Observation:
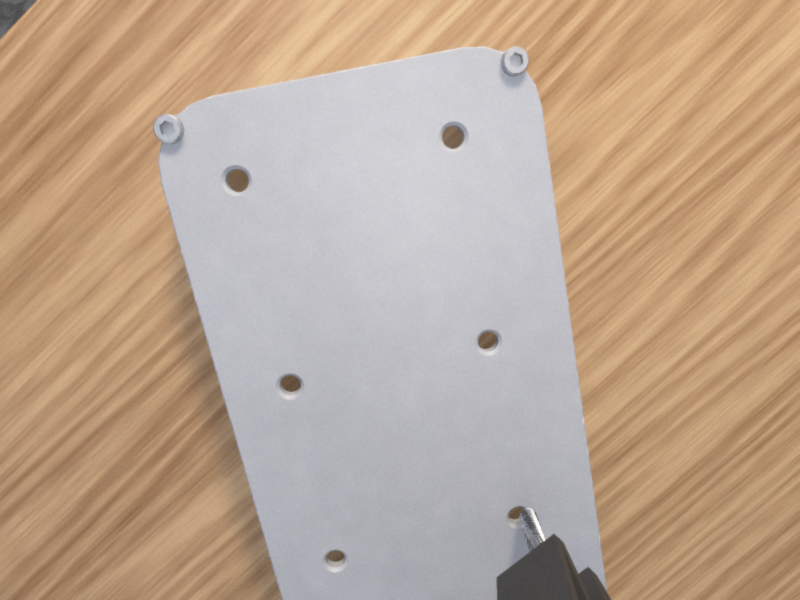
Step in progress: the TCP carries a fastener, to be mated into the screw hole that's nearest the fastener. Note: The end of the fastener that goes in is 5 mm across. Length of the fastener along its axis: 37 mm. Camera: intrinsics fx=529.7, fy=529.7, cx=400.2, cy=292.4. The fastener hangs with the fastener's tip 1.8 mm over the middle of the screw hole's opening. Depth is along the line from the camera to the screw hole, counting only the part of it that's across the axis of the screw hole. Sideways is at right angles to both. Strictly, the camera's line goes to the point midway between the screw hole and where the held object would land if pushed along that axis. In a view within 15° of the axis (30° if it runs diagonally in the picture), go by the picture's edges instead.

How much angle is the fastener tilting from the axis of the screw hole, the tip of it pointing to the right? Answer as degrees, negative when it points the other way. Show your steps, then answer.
Tip at (527, 515)
10 mm back along its center line: (534, 537)
If it were straight, that would be at (540, 538)
The difference has a component of 4.1 px to the left
At about 3.82 px/mm, that's 4.1 / 3.82 = 1.1 mm
Its back end leans asin(1.1 / 10) = 6° that way, so its tip points to the right
So: 6
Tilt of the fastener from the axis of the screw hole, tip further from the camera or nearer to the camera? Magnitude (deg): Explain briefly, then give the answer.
If it were straight, the fastener would be seen about 38° from end-on
It's seen about 32° from end-on
Its back end leans 38 - 32 = 6° nearer to the camera, so its tip points further from the camera
So: Further, 6°
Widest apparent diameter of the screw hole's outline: 19 px
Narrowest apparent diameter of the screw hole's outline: 17 px
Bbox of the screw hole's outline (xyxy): [509, 508, 528, 526]
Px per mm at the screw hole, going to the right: 3.5
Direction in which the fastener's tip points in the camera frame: [0.06, -0.14, 0.99]
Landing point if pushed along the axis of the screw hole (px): (525, 511)
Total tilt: 9°
